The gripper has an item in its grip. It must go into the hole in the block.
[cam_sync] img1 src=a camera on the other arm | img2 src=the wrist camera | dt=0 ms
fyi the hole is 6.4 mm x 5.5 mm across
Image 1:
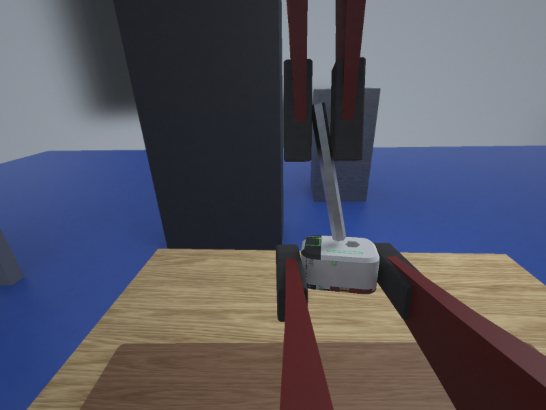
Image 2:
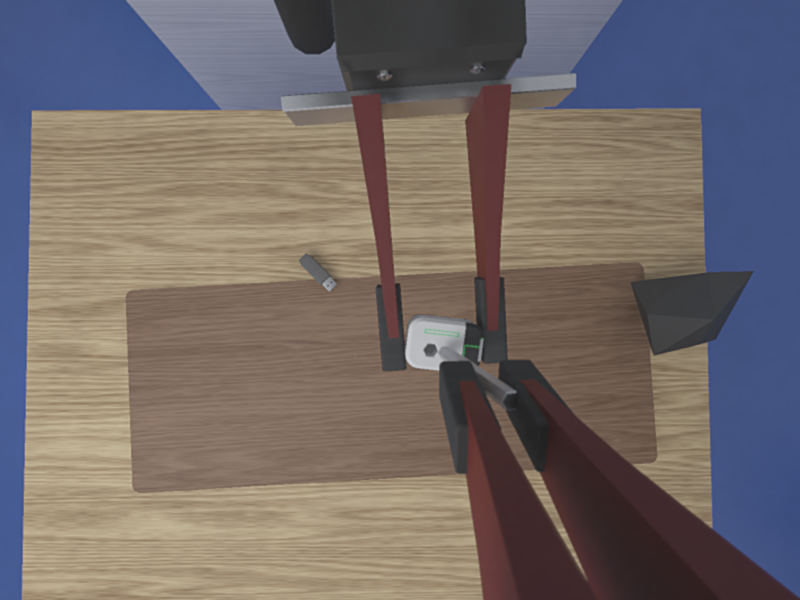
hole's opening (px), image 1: (351, 244)
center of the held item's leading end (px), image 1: (339, 238)
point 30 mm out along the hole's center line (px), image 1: (356, 177)
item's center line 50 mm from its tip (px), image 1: (320, 124)
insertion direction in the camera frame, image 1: [0.02, 0.95, 0.31]
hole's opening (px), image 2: (431, 350)
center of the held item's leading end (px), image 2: (444, 352)
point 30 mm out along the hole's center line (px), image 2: (438, 367)
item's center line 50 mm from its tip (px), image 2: (498, 391)
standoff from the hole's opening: 0.22 cm
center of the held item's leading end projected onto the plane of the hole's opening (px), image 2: (443, 351)
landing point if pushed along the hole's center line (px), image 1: (339, 243)
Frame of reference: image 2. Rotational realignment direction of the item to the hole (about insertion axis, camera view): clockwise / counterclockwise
clockwise
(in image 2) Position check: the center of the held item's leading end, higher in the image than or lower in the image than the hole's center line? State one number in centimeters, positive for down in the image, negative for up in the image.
0.05
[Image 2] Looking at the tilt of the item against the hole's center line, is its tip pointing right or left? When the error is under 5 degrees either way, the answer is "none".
left
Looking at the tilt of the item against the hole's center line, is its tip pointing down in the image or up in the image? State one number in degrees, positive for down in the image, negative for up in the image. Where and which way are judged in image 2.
-1.6
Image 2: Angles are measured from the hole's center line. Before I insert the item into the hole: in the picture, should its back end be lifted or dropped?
Lifted
